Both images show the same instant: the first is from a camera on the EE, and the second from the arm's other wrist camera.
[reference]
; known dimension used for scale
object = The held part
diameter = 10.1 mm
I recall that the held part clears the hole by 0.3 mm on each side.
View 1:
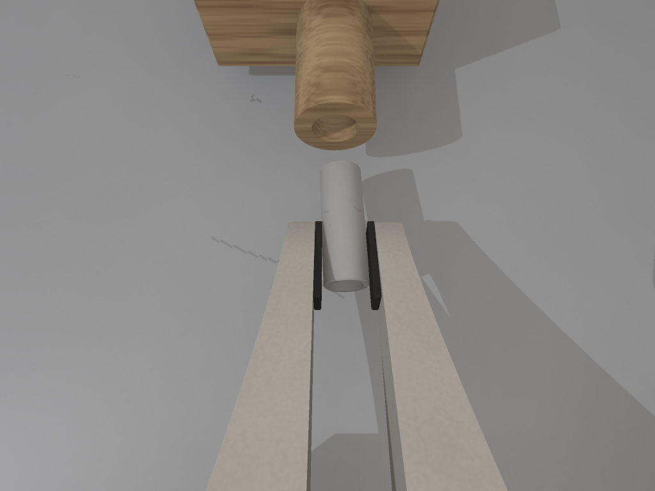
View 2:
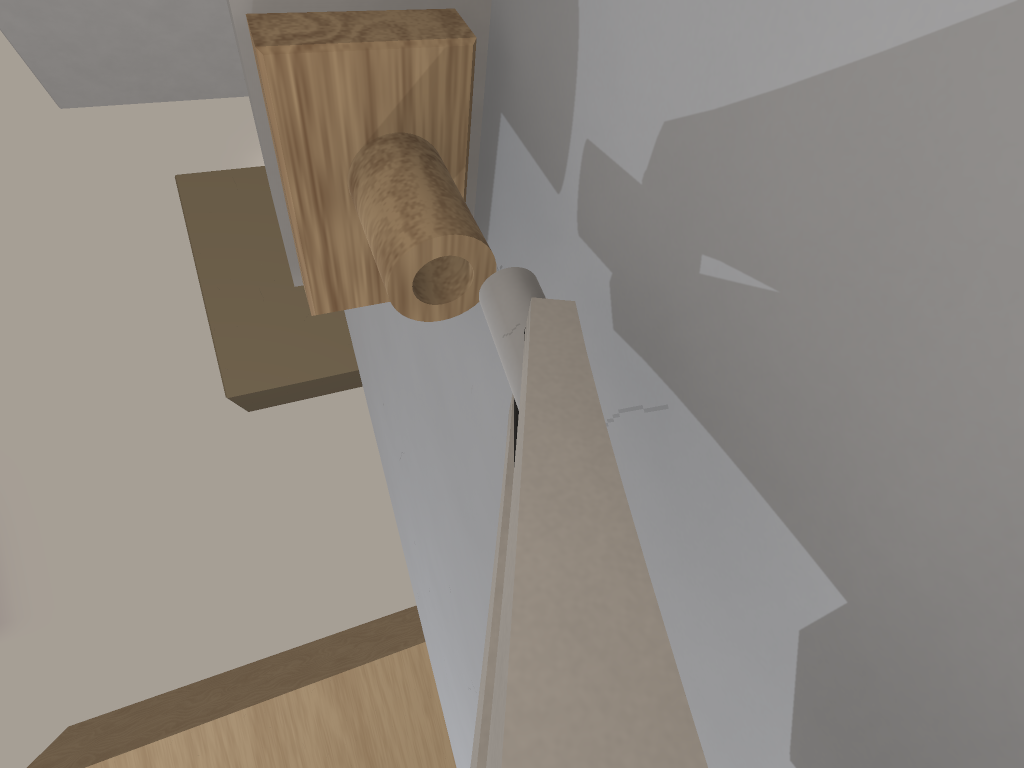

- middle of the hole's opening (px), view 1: (335, 128)
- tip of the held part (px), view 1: (340, 172)
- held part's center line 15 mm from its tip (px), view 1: (343, 227)
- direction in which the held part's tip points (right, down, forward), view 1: [-0.04, -0.93, 0.38]
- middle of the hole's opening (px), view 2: (443, 281)
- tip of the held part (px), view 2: (508, 291)
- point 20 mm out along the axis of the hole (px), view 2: (484, 371)
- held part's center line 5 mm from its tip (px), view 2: (517, 312)
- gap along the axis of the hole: 6.3 mm
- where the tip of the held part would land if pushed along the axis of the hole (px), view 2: (495, 266)
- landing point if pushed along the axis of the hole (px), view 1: (340, 149)
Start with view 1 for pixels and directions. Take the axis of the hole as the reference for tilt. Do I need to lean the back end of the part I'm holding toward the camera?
No.
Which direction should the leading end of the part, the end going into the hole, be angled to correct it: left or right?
right
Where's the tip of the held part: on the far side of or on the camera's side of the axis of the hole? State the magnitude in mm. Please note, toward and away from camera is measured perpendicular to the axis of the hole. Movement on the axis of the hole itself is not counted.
9.1 mm to the far side
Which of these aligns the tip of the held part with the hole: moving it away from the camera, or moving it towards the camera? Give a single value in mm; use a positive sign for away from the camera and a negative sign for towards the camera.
-9.1
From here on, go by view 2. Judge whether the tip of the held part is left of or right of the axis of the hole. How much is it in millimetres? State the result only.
8.9 mm right
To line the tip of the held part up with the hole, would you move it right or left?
left
